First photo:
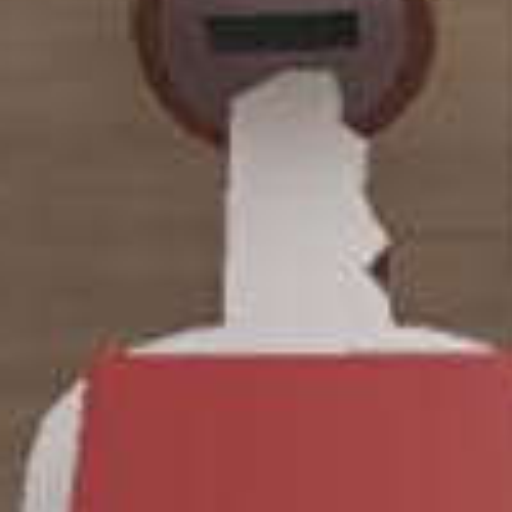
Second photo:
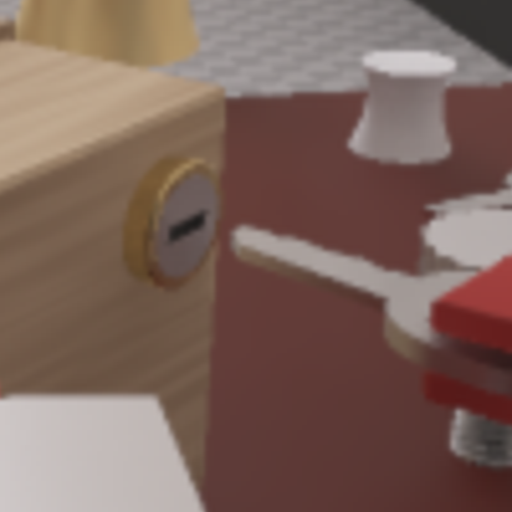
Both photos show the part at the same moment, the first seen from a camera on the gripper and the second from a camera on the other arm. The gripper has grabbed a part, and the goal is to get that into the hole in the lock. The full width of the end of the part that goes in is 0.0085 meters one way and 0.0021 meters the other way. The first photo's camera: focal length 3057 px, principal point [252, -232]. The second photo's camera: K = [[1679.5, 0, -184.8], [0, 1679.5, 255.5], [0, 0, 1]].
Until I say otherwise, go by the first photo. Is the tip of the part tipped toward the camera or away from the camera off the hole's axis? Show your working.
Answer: If it were straight, the part would be seen about 28° from end-on
It's seen about 32° from end-on
Its tail end leans 32 - 28 = 4° away from the camera, so its tip points toward the camera
Answer: toward
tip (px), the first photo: [309, 87]
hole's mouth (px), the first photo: [282, 32]
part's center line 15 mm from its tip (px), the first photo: [310, 239]
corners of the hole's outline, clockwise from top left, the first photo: [205, 15], [359, 10], [360, 48], [207, 53]
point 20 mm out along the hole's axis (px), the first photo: [281, 205]
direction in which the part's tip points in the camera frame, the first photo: [0.01, -0.43, 0.90]
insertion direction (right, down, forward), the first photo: [0.01, -0.37, 0.93]
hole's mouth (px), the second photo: [186, 226]
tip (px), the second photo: [237, 235]
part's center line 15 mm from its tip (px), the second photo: [337, 271]
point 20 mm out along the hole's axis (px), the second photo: [317, 264]
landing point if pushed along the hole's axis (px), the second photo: [193, 223]
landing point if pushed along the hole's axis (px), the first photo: [308, 30]

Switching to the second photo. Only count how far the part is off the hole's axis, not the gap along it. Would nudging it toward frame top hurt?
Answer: Yes

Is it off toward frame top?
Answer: Yes

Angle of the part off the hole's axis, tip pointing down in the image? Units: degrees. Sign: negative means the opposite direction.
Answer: -4
